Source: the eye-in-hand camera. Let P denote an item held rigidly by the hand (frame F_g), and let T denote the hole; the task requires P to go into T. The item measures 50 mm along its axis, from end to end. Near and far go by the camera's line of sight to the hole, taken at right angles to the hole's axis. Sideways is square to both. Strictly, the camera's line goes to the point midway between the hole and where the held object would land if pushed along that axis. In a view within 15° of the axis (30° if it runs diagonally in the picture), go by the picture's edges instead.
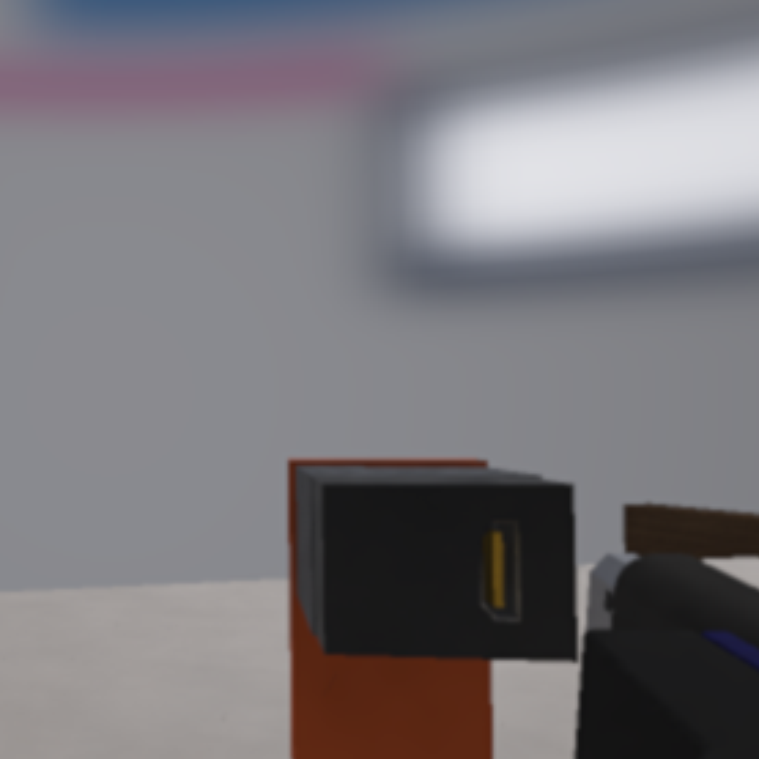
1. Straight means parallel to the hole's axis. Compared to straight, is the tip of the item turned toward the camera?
Yes

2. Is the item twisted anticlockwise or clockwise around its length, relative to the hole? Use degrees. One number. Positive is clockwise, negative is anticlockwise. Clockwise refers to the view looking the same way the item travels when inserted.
+1.0

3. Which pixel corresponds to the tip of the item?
(605, 614)

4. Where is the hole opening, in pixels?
(499, 570)

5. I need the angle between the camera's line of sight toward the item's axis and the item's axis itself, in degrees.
34.5

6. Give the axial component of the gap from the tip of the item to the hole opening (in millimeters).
38.9

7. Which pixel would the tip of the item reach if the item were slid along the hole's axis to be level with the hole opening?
(501, 562)

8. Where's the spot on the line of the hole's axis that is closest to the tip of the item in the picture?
(603, 625)
